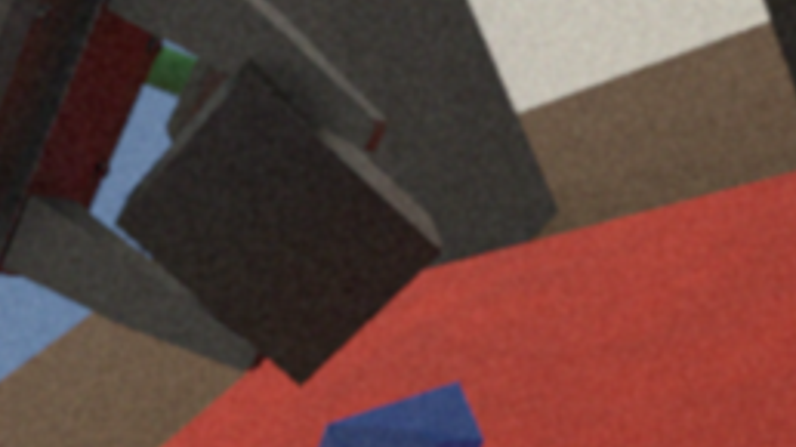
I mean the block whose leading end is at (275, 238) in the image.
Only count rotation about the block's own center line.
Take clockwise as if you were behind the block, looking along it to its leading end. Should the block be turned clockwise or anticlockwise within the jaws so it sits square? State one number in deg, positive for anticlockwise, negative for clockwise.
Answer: -17

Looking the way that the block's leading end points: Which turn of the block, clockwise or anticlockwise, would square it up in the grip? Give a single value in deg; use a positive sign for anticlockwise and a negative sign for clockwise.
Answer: -17

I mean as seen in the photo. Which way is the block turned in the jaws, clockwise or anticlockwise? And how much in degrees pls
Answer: clockwise, 17 degrees
